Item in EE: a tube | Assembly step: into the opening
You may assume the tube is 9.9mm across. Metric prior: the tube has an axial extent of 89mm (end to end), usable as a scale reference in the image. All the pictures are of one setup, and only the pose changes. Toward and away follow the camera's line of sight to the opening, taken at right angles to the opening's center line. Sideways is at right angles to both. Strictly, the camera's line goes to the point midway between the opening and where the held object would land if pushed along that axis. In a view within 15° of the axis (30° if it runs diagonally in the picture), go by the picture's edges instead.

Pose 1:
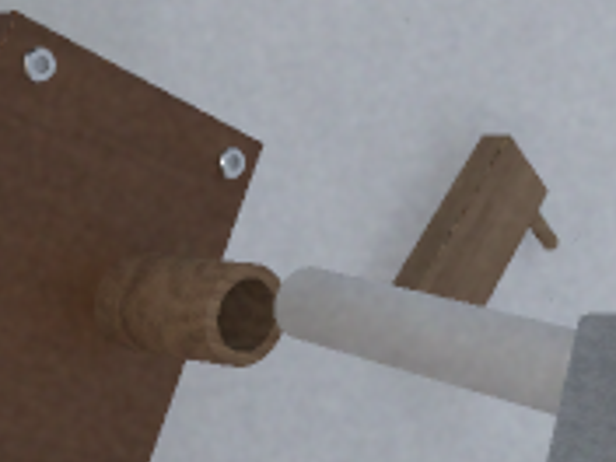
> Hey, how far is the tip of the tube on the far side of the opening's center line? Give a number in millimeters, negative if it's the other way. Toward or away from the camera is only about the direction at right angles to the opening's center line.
+4.3
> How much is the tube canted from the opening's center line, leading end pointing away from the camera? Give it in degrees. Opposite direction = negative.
+6
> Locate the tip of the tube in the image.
x=305, y=302
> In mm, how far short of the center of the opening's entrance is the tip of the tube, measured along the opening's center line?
6.1 mm

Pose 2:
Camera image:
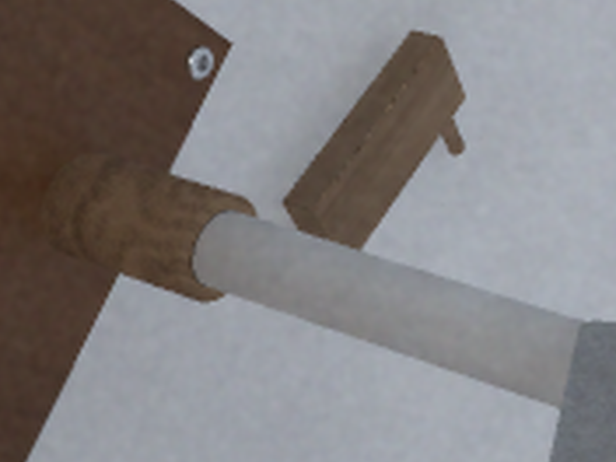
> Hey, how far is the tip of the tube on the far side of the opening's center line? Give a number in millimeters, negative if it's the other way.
0.0
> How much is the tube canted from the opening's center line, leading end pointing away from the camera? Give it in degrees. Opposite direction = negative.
0
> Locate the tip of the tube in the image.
x=221, y=248
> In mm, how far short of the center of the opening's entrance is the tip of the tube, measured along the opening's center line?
0.2 mm

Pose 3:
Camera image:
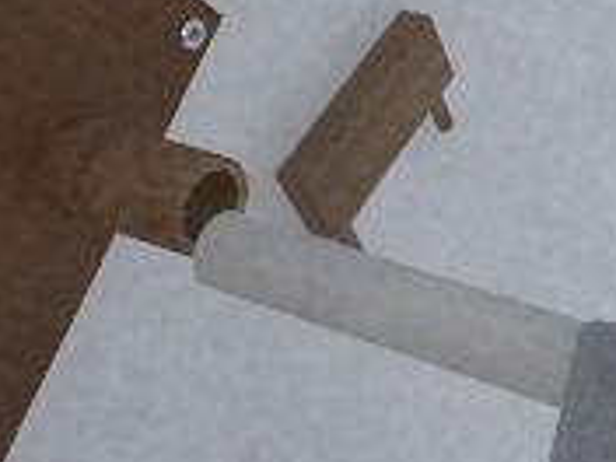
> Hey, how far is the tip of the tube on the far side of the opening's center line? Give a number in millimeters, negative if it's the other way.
-5.0
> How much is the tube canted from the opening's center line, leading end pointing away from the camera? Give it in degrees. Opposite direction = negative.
0
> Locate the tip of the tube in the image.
x=221, y=248
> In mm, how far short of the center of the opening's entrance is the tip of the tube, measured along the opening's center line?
8.0 mm
